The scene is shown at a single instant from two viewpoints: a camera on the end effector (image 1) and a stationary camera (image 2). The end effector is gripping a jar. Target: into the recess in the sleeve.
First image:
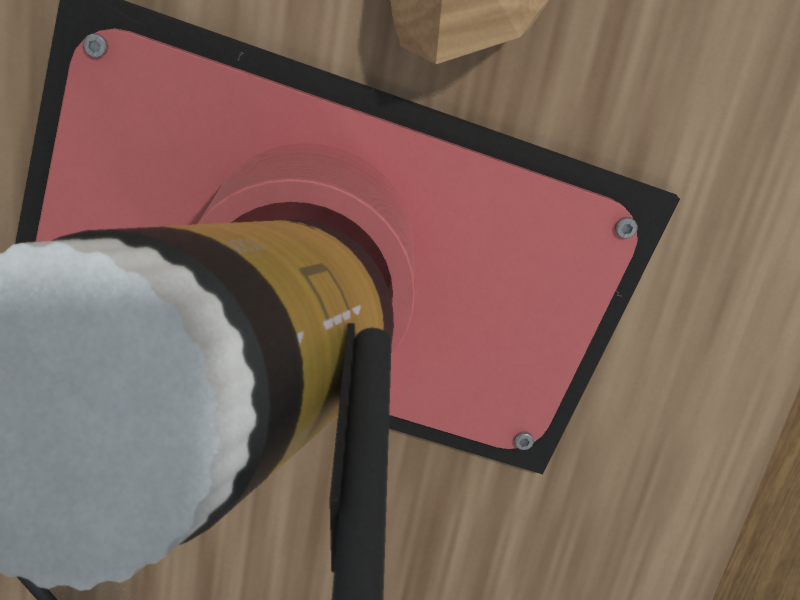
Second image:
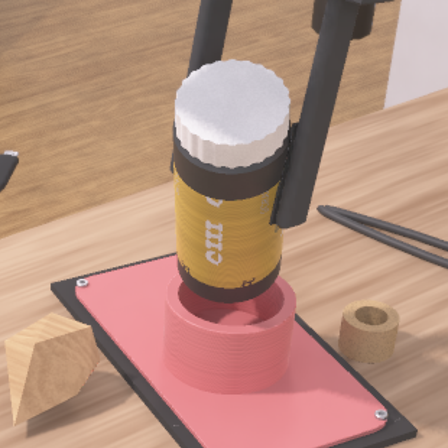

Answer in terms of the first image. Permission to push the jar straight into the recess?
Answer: Not yet. Tilt the jar's back end 15.3 degrees right and 14.8 degrees to the far side, pivoting on its leading end. Shift the jar 1.9 mm left and 1.3 mm to the far side. Then push it straight in.
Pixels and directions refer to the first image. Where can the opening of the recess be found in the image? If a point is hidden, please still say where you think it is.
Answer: (296, 293)
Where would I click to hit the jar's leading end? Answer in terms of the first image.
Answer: (298, 318)
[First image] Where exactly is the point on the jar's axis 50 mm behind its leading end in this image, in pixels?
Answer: (208, 355)
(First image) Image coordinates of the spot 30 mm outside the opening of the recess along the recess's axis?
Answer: (280, 352)
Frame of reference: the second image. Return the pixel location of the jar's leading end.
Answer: (228, 263)
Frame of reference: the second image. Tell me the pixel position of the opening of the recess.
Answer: (231, 295)
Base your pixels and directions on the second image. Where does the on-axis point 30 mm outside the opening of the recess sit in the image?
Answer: (236, 235)
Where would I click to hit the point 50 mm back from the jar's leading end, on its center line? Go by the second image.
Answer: (230, 185)
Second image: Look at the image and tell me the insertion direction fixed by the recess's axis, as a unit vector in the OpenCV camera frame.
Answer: [-0.03, 0.77, 0.63]
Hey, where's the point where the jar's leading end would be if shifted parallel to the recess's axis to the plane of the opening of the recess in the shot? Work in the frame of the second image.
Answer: (226, 294)
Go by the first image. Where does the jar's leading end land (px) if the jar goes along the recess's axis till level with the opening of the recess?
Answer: (305, 290)
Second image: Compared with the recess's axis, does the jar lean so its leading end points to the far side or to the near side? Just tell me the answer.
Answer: Far side
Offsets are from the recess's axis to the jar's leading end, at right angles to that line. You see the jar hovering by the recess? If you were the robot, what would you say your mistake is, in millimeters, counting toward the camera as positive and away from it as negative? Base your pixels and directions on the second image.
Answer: -0.8 mm
